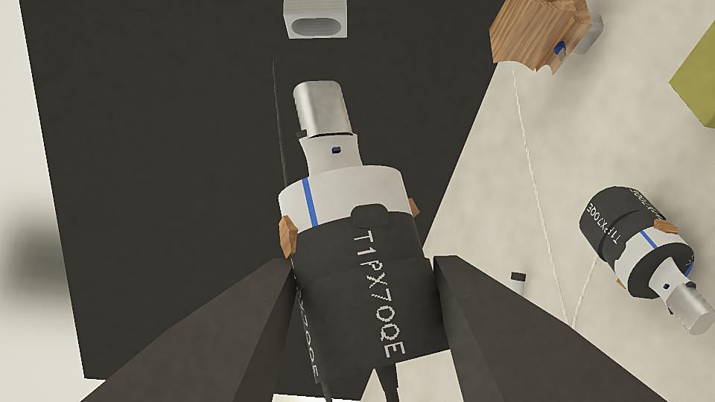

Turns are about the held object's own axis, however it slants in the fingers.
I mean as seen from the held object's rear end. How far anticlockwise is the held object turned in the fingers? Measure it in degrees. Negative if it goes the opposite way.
-20

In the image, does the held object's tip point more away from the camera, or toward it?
away

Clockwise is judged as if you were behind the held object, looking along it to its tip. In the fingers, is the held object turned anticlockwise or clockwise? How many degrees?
20° clockwise

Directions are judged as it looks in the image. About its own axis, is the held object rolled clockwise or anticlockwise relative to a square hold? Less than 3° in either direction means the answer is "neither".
clockwise

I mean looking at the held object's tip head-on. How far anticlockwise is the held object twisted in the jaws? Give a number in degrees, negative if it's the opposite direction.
20
